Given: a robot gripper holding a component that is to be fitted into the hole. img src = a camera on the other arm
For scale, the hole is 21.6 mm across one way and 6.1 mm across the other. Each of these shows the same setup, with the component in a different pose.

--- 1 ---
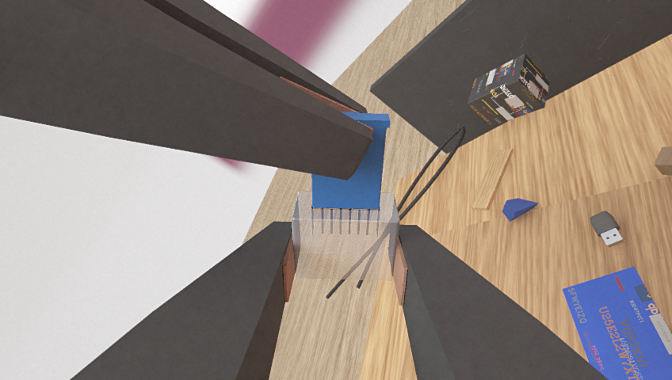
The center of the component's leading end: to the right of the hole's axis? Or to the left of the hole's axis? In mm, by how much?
0 mm

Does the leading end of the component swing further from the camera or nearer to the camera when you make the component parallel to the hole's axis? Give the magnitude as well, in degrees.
0°

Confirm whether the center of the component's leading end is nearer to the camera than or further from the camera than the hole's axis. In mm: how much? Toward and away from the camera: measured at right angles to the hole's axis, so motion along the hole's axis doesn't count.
0 mm

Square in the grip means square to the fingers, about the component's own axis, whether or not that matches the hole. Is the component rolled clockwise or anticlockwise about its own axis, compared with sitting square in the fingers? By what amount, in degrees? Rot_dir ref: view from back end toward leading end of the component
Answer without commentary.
0°

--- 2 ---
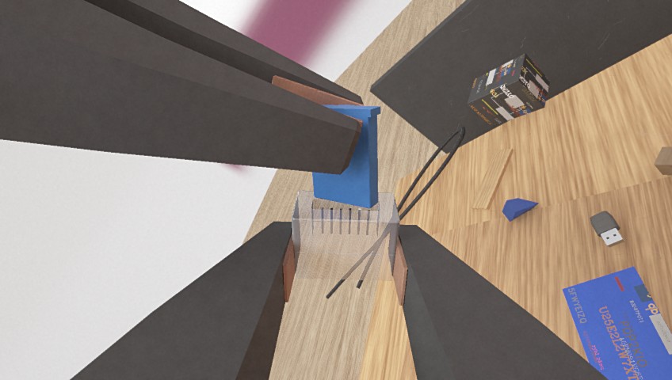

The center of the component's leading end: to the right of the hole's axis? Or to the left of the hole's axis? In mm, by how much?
0 mm

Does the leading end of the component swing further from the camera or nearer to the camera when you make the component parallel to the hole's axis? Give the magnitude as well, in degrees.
9° further

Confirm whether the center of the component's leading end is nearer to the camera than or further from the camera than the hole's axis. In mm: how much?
0 mm

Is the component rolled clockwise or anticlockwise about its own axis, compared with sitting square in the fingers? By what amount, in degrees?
27° clockwise

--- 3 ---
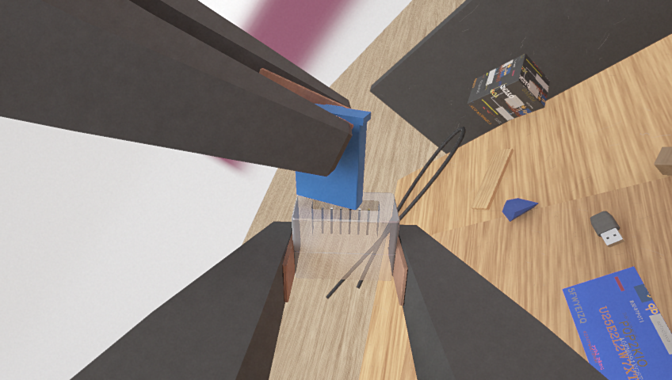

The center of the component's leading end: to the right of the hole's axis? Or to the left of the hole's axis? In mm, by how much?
5 mm left

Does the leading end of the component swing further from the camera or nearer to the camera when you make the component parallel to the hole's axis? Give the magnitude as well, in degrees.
0°

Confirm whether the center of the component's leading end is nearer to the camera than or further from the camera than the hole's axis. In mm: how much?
0 mm

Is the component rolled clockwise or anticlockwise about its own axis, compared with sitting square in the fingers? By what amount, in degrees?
23° clockwise

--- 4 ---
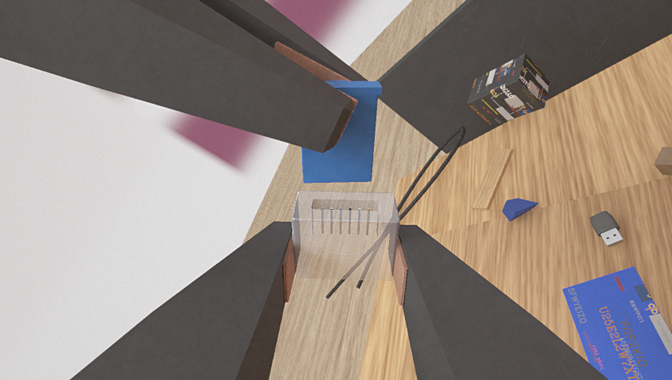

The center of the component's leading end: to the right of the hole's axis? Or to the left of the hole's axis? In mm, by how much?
3 mm left

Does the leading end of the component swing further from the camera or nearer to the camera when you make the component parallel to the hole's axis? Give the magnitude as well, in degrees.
2° nearer

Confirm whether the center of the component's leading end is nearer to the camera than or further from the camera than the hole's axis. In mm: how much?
1 mm further

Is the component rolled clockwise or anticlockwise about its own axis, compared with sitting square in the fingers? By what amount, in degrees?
19° anticlockwise

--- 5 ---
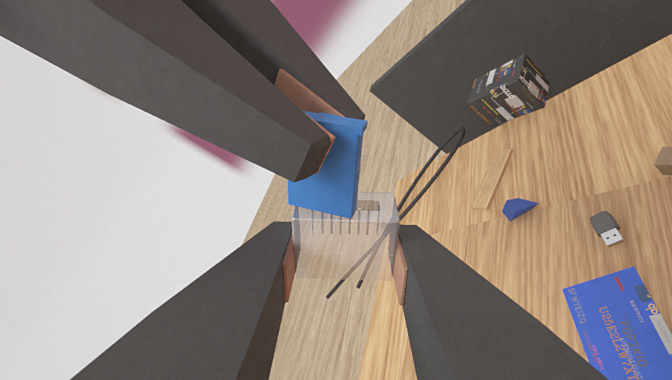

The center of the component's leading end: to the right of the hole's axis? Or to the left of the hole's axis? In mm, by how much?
8 mm left

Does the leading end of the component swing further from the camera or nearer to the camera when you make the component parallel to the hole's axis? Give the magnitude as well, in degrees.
1° nearer

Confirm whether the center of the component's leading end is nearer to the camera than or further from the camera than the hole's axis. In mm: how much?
2 mm nearer

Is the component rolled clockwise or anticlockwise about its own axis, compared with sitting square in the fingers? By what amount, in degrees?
14° anticlockwise

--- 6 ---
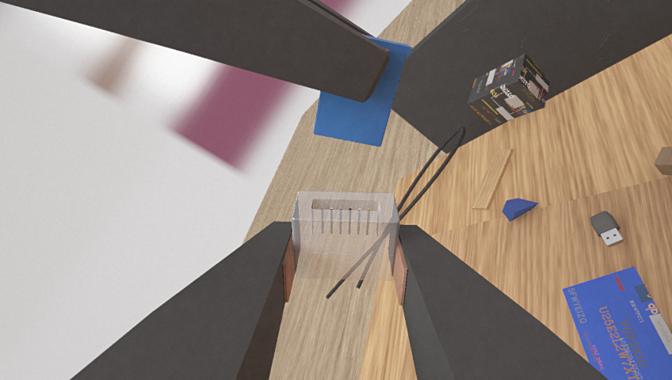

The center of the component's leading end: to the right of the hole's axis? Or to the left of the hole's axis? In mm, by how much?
0 mm

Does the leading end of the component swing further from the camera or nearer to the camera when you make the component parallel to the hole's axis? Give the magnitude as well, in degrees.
1° further

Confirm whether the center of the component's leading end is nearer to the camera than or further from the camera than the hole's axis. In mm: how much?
7 mm further

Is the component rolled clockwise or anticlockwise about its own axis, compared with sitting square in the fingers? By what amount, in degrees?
0°

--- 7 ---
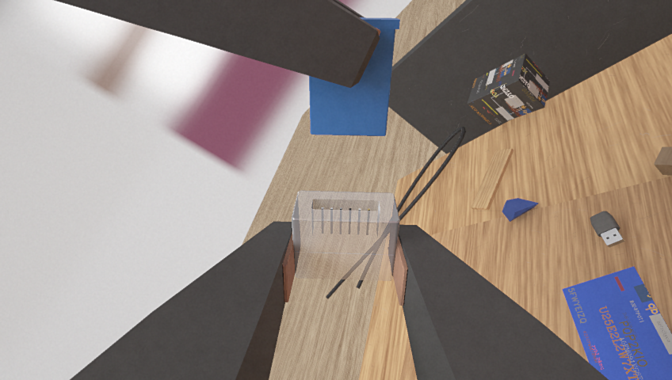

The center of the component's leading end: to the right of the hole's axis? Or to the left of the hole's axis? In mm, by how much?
0 mm

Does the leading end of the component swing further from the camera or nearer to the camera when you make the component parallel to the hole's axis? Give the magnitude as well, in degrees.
0°

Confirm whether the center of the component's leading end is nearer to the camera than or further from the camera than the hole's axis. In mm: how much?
0 mm

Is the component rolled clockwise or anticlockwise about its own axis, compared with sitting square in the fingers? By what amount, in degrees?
0°

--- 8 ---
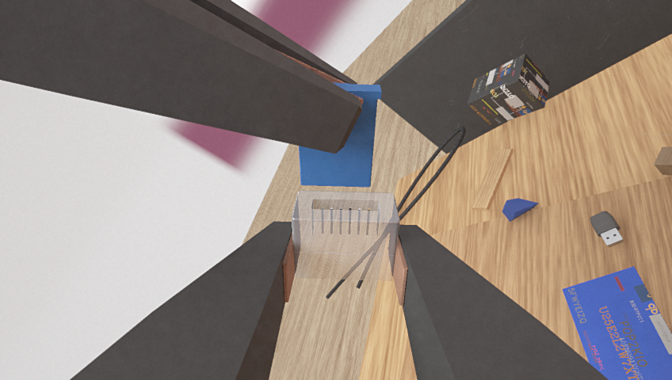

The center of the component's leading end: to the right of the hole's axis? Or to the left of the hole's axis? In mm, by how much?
3 mm left

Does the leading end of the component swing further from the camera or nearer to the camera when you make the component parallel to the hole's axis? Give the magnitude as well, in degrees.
3° nearer

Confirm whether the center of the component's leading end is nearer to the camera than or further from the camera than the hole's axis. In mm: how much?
1 mm nearer

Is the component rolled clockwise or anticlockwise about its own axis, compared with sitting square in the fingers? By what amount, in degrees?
0°
